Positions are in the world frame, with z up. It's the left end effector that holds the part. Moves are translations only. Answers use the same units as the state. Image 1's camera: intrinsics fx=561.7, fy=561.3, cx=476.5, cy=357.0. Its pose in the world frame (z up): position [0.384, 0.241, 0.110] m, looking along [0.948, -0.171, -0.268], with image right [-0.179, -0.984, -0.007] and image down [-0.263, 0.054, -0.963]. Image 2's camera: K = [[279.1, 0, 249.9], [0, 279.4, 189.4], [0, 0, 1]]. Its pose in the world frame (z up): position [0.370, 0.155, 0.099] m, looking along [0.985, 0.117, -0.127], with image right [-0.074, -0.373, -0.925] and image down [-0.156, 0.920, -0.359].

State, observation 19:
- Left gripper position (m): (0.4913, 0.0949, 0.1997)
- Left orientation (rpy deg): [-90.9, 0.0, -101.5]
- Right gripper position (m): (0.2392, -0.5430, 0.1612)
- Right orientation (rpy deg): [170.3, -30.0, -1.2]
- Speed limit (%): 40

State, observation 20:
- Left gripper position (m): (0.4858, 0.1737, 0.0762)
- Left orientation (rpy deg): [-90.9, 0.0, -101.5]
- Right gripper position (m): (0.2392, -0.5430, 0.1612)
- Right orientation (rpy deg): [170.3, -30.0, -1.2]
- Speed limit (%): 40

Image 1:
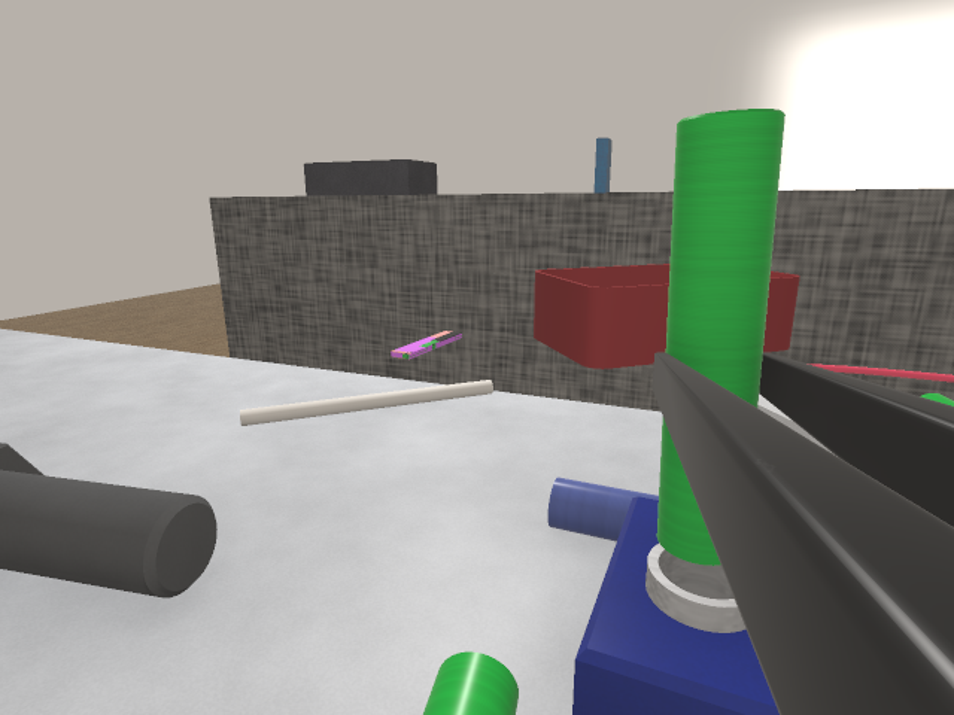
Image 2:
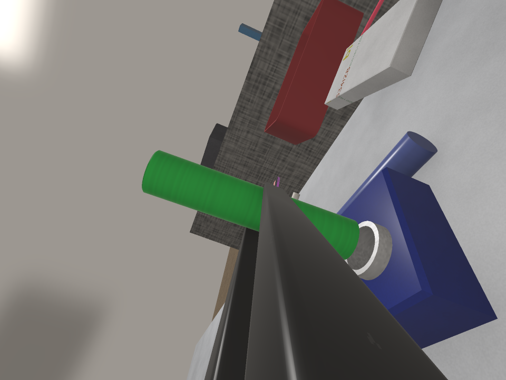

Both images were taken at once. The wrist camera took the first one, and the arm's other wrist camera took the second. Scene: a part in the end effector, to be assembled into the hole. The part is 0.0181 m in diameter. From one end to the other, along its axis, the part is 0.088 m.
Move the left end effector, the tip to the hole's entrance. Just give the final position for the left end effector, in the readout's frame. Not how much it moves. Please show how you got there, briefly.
Now at (0.4858, 0.1737, 0.0762)
Move by (-0.0037, 0.0006, -0.0046)
x: 0.4858 - 0.0037 = 0.4821
y: 0.1737 + 0.0006 = 0.1743
z: 0.0762 - 0.0046 = 0.0716
=> (0.4821, 0.1743, 0.0716)
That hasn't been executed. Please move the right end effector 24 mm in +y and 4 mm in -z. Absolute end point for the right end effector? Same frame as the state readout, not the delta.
(0.2392, -0.5190, 0.1572)
